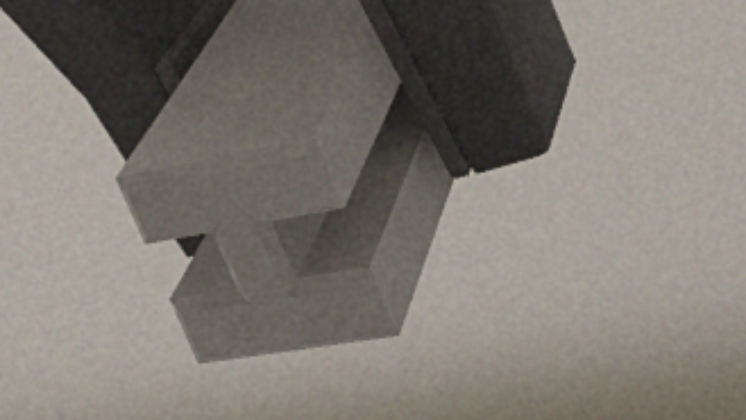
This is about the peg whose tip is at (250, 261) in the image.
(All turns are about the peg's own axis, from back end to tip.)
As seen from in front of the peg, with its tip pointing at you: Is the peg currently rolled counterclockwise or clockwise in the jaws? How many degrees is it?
6 deg clockwise

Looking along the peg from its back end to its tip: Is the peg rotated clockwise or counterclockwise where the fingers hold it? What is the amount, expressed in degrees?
6 deg counterclockwise

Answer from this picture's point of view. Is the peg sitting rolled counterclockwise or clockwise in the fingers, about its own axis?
clockwise

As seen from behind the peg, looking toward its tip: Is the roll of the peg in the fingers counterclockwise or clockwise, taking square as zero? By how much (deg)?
6 deg counterclockwise
